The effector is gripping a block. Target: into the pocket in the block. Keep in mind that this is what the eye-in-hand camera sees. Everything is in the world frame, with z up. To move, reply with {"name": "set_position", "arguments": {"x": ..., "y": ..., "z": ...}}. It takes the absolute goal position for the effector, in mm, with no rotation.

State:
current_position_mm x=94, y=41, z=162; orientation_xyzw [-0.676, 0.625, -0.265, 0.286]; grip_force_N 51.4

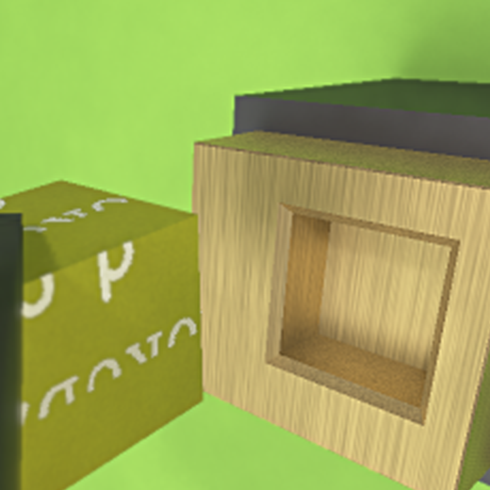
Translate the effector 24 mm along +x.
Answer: {"name": "set_position", "arguments": {"x": 118, "y": 41, "z": 162}}
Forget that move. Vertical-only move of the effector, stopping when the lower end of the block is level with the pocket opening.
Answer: {"name": "set_position", "arguments": {"x": 94, "y": 41, "z": 123}}
